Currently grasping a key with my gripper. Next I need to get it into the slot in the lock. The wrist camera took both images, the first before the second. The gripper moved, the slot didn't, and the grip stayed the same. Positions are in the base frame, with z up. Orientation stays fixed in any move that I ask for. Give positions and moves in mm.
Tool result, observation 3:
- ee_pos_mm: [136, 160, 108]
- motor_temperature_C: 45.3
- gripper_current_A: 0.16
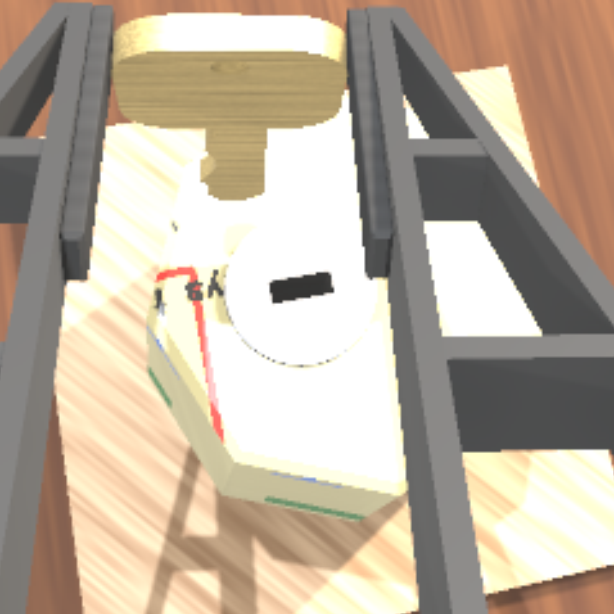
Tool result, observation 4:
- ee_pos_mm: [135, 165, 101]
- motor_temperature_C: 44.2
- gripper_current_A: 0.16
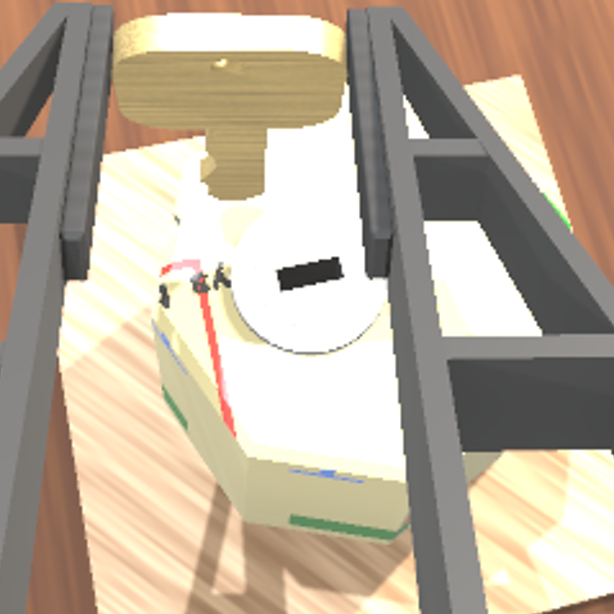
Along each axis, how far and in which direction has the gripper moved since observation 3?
[-1, 5, -7]

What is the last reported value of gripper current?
0.16 A

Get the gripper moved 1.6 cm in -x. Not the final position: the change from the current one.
[-16, 0, 0]
